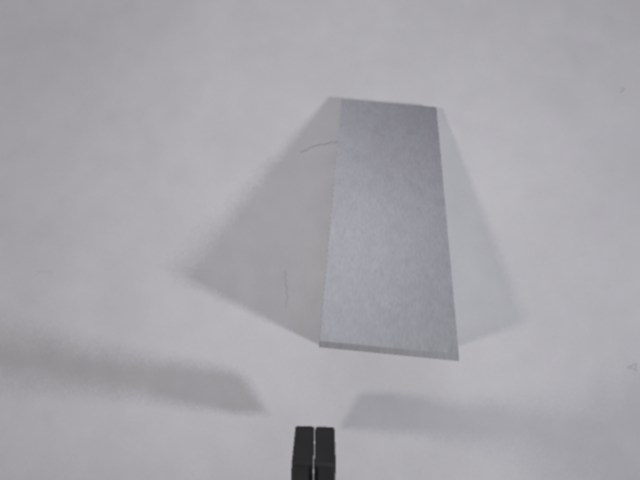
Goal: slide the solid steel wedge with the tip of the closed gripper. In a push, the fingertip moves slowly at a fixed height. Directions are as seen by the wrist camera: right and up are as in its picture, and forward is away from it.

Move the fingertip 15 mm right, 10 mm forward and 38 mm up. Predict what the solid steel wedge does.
It slides along with almost no turn.

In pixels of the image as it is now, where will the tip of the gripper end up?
(358, 317)

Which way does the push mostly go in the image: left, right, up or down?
up

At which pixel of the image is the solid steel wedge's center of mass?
(384, 244)
